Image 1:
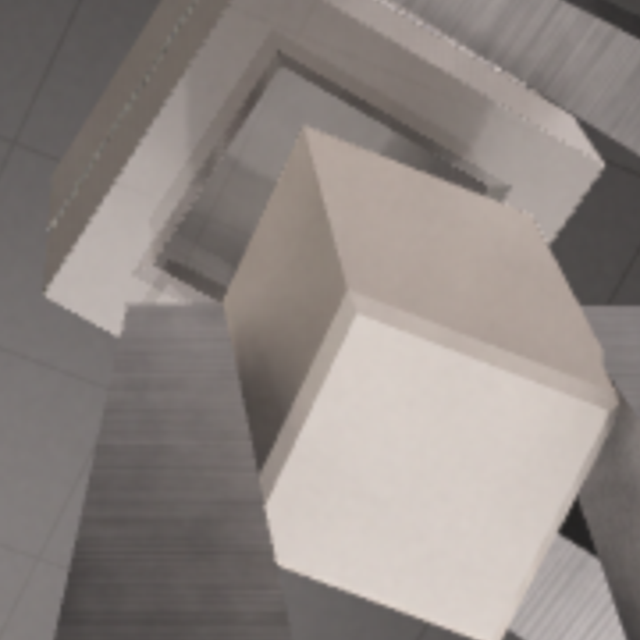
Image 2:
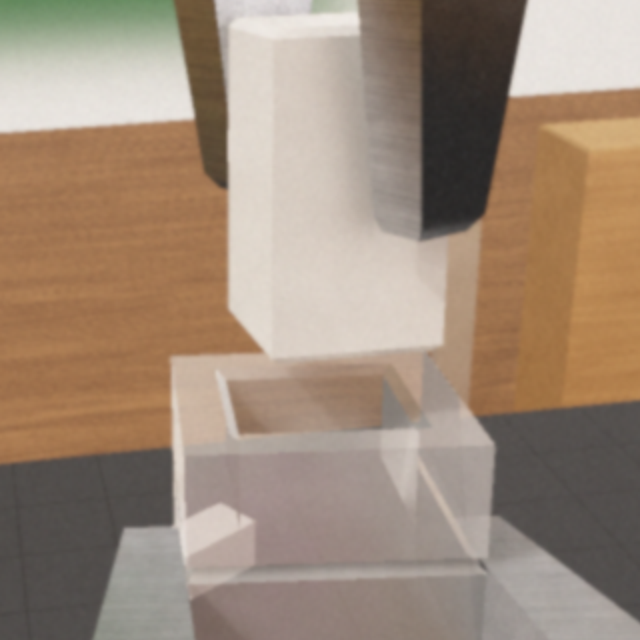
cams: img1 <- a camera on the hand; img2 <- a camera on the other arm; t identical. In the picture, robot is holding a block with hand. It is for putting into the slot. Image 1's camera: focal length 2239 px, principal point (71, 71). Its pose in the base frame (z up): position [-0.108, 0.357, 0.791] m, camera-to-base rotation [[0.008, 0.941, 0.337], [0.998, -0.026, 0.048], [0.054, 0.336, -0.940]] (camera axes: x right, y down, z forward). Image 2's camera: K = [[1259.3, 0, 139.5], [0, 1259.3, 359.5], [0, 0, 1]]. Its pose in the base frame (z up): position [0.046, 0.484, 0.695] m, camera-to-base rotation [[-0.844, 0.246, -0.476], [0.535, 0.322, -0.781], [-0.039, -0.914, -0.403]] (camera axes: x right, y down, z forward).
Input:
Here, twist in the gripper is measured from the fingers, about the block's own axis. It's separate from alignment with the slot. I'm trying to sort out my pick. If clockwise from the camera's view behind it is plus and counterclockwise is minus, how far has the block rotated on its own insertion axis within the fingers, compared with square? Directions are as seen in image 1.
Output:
22°

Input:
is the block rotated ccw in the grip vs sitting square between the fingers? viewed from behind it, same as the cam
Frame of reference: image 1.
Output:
no

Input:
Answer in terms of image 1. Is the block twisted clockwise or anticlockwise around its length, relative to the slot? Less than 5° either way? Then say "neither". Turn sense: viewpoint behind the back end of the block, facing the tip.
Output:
anticlockwise

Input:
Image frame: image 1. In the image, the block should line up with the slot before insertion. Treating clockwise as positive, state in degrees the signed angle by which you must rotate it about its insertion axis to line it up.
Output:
+9°

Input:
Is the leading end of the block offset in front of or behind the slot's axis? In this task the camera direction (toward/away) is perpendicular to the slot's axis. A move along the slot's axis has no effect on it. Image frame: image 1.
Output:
behind
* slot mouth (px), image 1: (320, 231)
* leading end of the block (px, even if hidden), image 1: (365, 273)
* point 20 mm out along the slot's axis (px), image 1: (347, 333)
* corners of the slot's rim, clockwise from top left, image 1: (282, 69), (491, 191), (357, 386), (152, 270)
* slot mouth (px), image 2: (316, 396)
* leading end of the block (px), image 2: (330, 333)
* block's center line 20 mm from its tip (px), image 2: (334, 150)
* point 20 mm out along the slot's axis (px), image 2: (319, 222)
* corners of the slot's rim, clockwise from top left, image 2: (225, 371), (383, 366), (419, 424), (239, 430)
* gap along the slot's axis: 8.1 mm
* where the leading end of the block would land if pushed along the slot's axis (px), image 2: (328, 403)
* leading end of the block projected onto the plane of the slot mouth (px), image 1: (354, 235)
